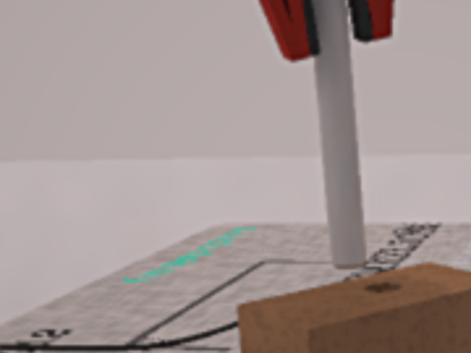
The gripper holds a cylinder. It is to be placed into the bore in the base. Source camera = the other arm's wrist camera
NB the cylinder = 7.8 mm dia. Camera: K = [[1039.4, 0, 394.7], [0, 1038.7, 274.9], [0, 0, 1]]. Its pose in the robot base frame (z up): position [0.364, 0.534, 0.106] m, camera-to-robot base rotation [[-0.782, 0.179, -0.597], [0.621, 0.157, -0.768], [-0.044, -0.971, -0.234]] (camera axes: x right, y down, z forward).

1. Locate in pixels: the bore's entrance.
x=382, y=287
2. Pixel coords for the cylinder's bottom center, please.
x=349, y=267
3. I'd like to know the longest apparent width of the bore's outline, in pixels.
38 px
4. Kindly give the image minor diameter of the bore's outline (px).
9 px
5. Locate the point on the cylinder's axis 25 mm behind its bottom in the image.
x=339, y=150
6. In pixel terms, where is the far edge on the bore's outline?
x=382, y=283
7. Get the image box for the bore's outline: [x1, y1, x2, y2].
[364, 282, 401, 292]
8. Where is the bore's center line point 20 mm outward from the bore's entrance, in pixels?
x=378, y=196
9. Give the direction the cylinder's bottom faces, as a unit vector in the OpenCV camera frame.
[0.07, 0.97, 0.21]
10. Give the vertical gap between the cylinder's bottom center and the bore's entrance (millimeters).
5.7 mm
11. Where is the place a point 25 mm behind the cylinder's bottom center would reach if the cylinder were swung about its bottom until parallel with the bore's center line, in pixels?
x=342, y=150
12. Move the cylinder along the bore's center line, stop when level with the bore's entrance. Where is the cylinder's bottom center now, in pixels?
x=350, y=293
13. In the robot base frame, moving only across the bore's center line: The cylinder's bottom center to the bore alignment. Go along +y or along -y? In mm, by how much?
+y, 1.3 mm
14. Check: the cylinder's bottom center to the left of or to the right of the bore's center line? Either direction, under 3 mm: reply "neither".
left
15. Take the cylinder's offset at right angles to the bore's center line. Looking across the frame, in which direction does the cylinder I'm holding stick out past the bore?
To the left.
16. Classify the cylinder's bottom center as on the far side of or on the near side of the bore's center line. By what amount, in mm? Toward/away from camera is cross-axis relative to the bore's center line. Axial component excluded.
Unclear from this view: probably between 8.0 mm to the near side and 2.0 mm to the far side. A closer look or another angle would help.
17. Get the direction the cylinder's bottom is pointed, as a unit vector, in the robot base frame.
[-0.01, 0.03, -1.00]
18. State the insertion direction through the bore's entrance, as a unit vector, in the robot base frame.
[0.00, 0.00, -1.00]
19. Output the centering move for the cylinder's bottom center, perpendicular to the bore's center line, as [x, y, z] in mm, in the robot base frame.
[-7.7, 1.3, 0.0]
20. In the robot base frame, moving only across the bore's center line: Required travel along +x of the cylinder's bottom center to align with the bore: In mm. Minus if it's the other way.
-7.7
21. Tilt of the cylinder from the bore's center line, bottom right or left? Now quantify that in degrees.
right, 1°
